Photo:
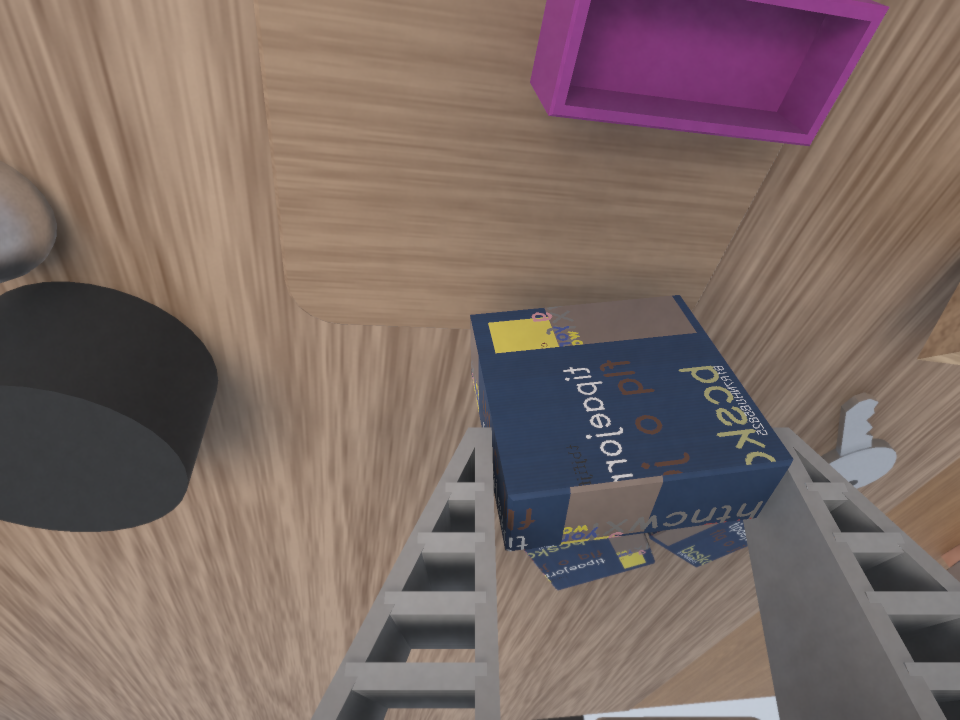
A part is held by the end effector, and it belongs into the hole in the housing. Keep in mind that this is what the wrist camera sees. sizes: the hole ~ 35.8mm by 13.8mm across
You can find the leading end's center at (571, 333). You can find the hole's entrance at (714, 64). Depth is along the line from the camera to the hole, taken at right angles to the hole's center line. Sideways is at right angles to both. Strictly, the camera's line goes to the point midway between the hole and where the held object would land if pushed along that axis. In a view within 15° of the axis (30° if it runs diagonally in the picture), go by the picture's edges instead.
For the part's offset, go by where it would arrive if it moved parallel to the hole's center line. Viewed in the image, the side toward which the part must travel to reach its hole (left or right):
Right
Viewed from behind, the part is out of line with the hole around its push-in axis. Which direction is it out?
Counterclockwise
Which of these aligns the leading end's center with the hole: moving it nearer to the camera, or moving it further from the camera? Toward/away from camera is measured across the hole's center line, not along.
Nearer
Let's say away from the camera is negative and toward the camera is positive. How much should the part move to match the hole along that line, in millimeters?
+23 mm
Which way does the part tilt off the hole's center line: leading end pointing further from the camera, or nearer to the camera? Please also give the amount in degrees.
0°
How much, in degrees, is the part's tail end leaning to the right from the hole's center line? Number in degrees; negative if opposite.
2
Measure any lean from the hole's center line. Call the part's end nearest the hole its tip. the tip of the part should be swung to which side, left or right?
right
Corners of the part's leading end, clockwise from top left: (472, 315), (674, 295), (658, 348), (473, 368)
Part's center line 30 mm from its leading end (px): (632, 479)
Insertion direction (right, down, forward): [-0.11, -0.70, 0.70]
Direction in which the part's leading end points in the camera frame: [-0.14, -0.68, 0.72]
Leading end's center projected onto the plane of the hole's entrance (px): (566, 318)
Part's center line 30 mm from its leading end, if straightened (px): (625, 482)
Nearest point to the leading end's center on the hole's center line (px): (728, 74)
